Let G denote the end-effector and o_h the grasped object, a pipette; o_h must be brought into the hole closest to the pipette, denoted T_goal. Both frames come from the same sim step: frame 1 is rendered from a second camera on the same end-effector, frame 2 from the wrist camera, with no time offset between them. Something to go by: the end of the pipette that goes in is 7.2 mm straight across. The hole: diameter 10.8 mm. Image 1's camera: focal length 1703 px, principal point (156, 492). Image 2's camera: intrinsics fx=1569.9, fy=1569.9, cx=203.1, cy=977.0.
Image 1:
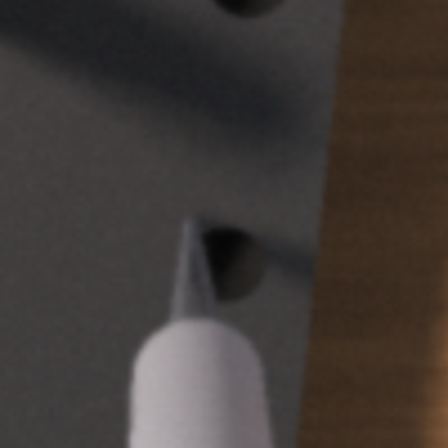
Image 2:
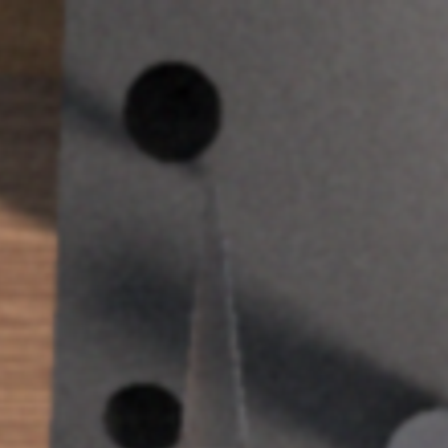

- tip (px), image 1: (190, 222)
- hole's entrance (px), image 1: (225, 265)
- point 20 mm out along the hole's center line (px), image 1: (231, 321)
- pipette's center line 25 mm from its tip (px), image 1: (193, 284)
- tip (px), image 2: (212, 190)
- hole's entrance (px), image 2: (173, 113)
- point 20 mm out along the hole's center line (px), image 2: (169, 208)
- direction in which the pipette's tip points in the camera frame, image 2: [0.00, -0.82, 0.57]
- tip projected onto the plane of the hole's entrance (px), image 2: (212, 178)
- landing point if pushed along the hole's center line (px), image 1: (190, 216)
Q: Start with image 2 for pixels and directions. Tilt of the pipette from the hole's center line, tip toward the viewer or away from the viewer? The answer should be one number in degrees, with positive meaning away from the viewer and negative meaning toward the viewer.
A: -2
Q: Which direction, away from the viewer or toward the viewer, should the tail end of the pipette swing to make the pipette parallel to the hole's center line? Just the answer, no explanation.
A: toward
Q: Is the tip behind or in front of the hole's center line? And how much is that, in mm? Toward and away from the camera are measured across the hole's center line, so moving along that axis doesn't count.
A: 6.9 mm behind
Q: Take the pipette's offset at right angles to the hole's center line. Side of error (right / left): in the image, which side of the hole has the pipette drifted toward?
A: Right
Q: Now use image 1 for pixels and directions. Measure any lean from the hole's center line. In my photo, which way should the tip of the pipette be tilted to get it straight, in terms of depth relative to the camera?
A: Toward the camera
